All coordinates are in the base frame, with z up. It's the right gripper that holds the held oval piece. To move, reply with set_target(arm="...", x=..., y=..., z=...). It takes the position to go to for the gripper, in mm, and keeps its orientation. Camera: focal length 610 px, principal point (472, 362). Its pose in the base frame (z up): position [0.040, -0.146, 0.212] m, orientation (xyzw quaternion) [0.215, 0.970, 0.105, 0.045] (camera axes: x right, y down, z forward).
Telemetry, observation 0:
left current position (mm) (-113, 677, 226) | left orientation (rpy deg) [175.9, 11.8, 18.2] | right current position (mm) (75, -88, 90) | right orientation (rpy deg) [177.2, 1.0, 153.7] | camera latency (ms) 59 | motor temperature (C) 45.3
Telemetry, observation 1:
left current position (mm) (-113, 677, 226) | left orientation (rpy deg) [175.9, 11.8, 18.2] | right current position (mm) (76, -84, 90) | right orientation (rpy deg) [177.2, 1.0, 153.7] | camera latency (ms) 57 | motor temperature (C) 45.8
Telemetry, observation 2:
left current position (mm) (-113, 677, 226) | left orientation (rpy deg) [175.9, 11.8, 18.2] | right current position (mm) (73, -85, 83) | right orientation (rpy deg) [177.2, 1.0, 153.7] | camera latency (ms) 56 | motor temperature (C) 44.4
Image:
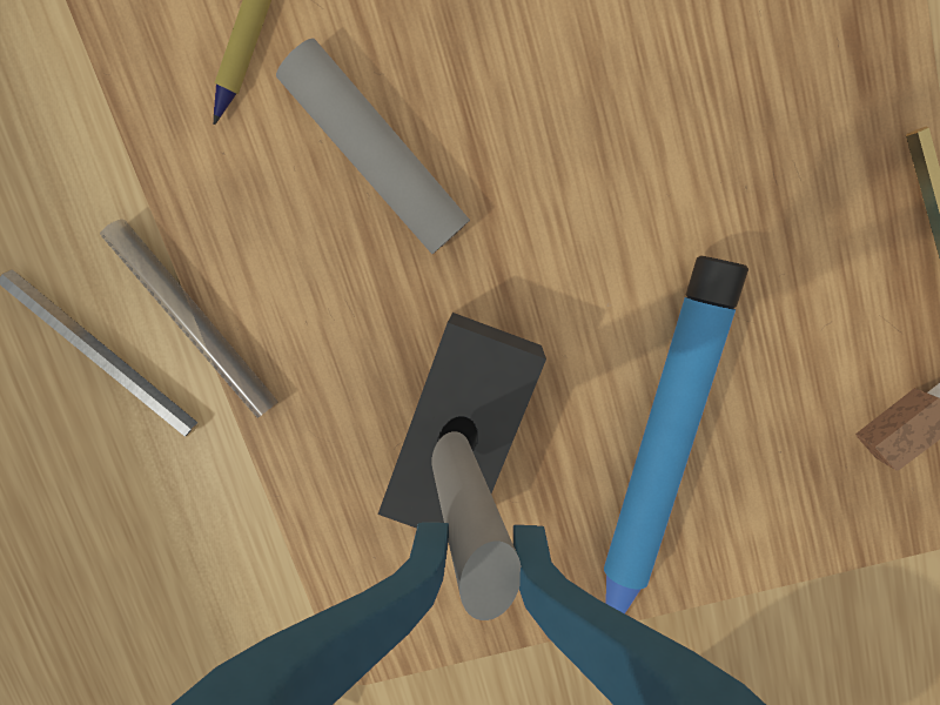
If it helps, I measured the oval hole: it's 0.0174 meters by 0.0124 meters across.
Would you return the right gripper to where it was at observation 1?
set_target(arm="right", x=76, y=-84, z=90)

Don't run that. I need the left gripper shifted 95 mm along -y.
set_target(arm="left", x=-113, y=582, z=226)

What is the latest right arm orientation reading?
[177.2, 1.0, 153.7]

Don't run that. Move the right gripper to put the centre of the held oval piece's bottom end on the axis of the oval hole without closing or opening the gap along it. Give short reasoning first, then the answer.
Now at (73, -85, 83)
Move by (-2, -1, 0)
x: 73 - 2 = 71
y: -85 - 1 = -86
z: 83 + 0 = 83
Answer: set_target(arm="right", x=71, y=-86, z=83)
